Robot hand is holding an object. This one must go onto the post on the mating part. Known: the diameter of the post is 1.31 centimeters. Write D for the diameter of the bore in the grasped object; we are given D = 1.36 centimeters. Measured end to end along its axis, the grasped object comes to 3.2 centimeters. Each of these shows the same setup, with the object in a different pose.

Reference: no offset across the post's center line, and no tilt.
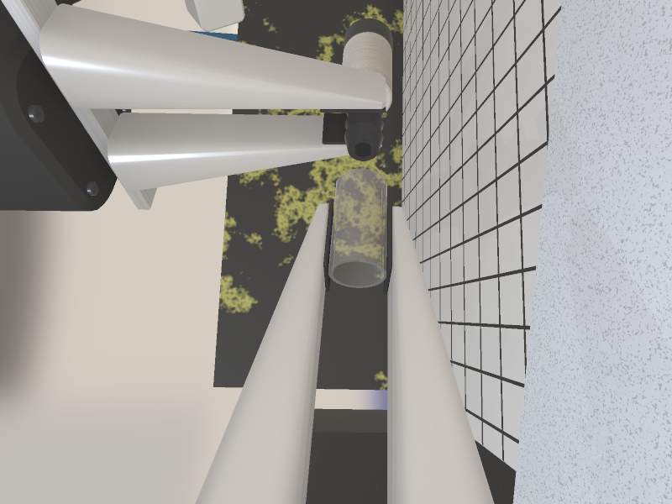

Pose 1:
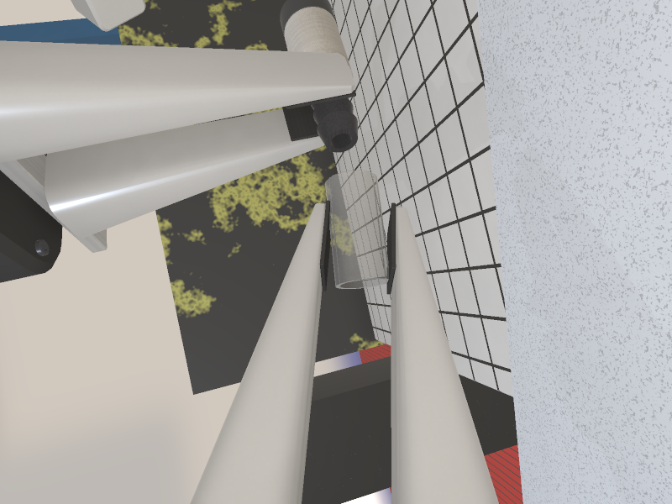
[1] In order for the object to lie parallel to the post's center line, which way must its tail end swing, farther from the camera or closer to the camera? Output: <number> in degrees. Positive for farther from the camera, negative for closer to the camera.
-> -12.2
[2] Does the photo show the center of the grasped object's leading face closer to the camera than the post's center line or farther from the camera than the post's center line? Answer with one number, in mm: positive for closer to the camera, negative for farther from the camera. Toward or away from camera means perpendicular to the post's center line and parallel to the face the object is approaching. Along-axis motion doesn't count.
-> -4.6
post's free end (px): (341,141)
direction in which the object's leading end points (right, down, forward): [-0.10, -0.97, 0.24]

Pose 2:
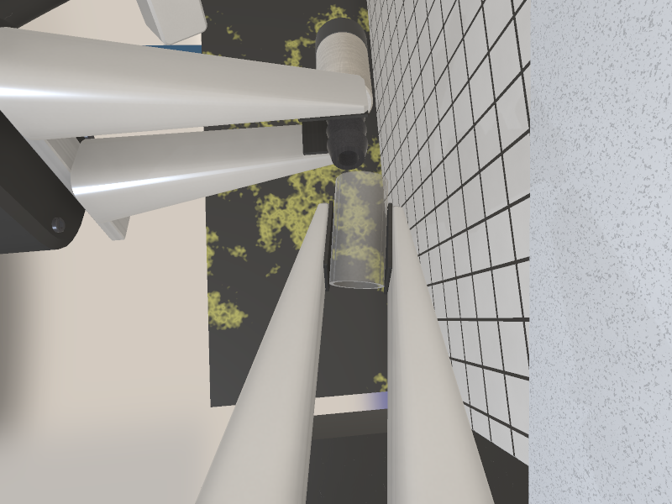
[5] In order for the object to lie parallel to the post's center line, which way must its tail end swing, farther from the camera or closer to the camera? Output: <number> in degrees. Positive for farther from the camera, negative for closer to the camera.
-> -20.0
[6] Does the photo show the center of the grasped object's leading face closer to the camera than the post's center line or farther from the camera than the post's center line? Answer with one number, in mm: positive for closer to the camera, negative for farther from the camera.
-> -2.1
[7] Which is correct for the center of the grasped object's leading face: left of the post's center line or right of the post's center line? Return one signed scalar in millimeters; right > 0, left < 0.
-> 3.7
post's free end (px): (348,158)
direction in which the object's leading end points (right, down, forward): [0.06, -0.98, 0.21]

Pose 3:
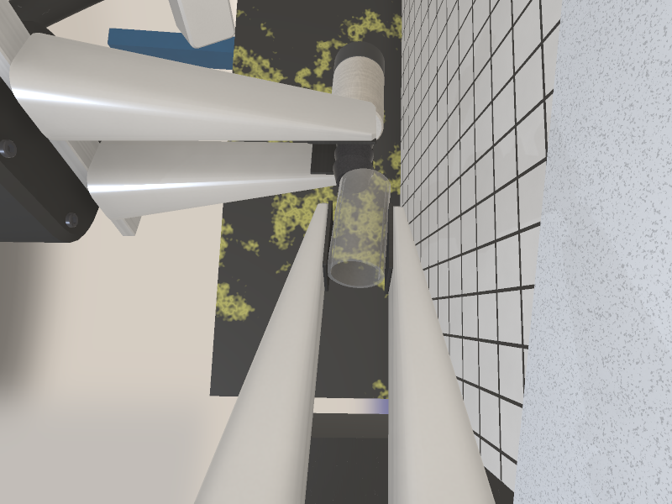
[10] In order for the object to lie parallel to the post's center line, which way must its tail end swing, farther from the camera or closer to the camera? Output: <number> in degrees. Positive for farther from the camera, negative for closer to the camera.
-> 0.1
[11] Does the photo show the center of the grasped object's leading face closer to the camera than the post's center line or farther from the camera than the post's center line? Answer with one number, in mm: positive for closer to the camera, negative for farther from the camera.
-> 1.1
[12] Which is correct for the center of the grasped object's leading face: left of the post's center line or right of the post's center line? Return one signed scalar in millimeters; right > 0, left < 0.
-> 4.1
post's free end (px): (352,183)
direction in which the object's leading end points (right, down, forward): [0.11, -0.84, 0.53]

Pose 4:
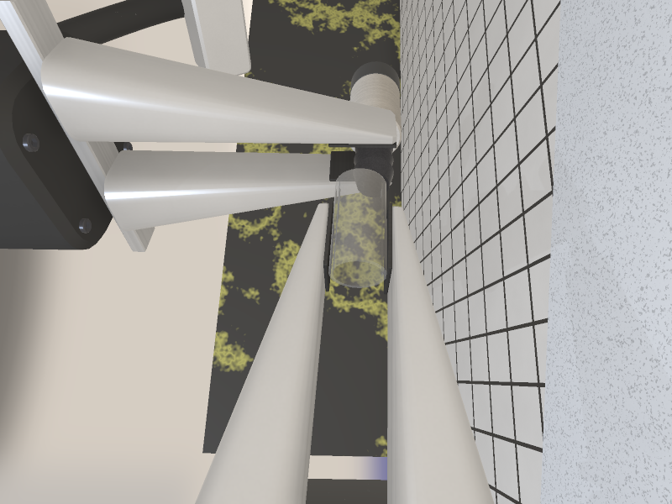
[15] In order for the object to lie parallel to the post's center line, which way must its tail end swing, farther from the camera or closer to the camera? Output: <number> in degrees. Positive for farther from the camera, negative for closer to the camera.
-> -7.5
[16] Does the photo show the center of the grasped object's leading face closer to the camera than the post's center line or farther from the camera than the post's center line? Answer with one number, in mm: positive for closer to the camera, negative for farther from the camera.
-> 0.9
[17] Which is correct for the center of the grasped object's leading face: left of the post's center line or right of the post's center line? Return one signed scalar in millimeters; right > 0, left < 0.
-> -3.8
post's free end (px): (373,185)
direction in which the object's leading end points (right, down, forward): [0.05, -0.84, 0.54]

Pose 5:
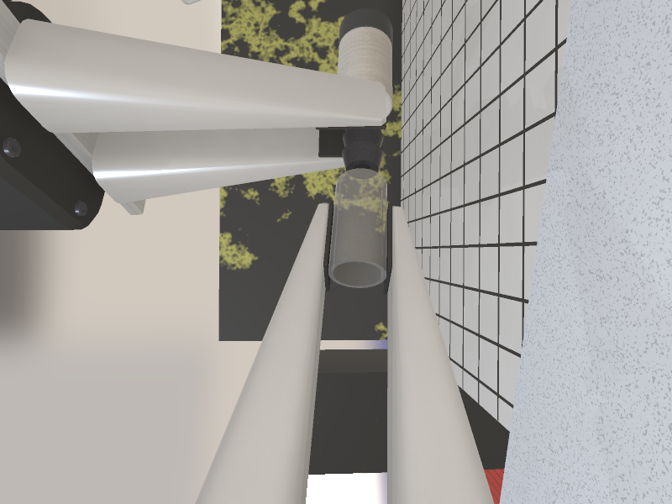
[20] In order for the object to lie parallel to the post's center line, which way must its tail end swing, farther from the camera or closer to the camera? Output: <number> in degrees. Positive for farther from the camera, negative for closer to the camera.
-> 8.3
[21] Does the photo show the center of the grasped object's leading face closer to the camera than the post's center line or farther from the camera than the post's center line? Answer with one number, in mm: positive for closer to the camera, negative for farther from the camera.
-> -1.5
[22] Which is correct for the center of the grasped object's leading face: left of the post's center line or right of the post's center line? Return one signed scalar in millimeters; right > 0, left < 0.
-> -0.1
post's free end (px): (362,170)
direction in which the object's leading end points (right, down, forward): [0.06, -0.84, 0.53]
